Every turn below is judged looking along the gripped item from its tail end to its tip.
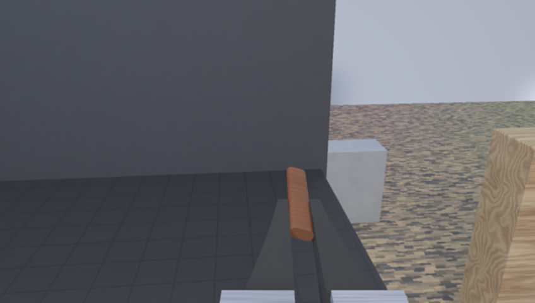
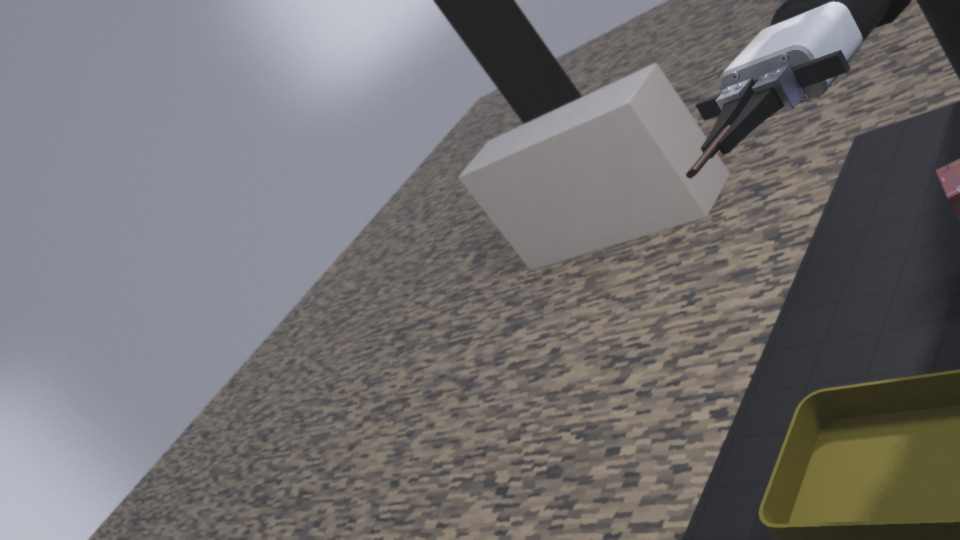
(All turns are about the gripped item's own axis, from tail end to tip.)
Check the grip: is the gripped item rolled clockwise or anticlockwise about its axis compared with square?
clockwise
